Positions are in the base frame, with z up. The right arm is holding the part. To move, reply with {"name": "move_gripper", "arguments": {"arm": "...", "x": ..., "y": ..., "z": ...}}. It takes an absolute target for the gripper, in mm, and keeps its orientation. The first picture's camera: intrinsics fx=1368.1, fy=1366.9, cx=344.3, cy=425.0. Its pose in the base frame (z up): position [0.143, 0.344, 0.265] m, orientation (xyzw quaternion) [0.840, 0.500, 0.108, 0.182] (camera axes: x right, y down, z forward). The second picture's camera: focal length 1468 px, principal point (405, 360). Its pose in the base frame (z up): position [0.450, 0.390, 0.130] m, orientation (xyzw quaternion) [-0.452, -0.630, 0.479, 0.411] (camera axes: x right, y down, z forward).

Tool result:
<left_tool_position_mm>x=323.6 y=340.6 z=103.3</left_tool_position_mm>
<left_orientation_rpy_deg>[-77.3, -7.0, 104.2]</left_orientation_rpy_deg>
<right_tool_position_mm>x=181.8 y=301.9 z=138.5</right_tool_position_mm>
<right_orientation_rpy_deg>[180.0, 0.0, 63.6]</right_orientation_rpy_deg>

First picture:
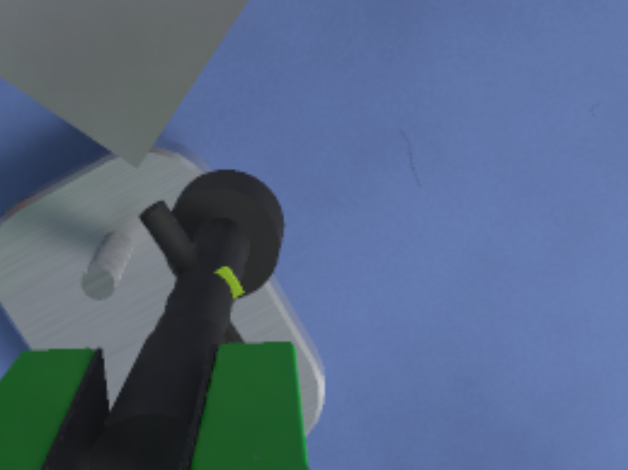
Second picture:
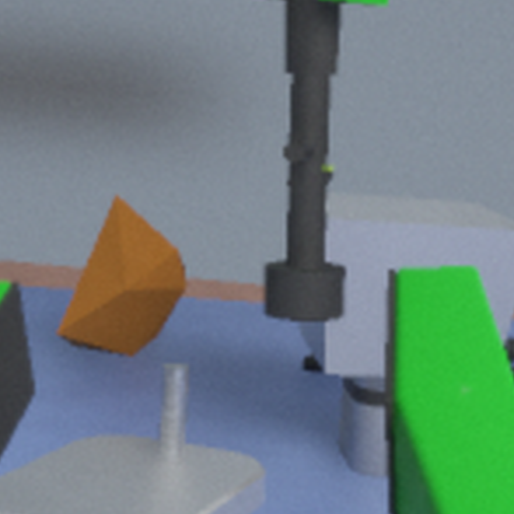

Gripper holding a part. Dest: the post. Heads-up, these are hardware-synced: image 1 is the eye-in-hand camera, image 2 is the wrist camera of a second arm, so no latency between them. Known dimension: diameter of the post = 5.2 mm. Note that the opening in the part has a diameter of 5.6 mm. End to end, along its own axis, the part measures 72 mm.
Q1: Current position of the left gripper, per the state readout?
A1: x=323.6 y=340.6 z=103.3

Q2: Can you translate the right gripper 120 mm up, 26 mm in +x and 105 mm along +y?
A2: {"name": "move_gripper", "arguments": {"arm": "right", "x": 207.8, "y": 406.9, "z": 258.5}}
